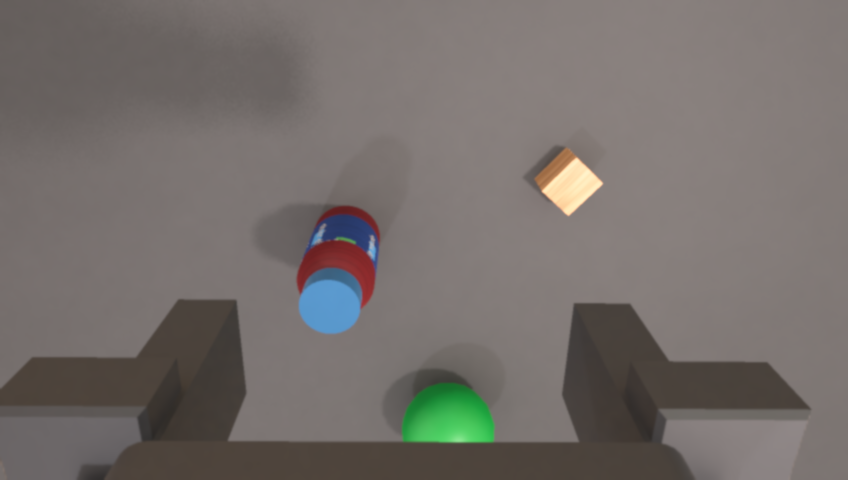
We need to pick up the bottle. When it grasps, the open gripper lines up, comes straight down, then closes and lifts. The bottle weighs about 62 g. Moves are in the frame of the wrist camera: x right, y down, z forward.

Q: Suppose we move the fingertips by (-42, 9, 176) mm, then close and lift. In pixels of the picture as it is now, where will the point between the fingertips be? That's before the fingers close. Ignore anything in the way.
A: (331, 303)

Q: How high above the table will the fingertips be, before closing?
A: 67 mm

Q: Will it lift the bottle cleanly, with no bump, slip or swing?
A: Yes.

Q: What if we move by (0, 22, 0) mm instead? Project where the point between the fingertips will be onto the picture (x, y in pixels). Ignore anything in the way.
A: (405, 453)
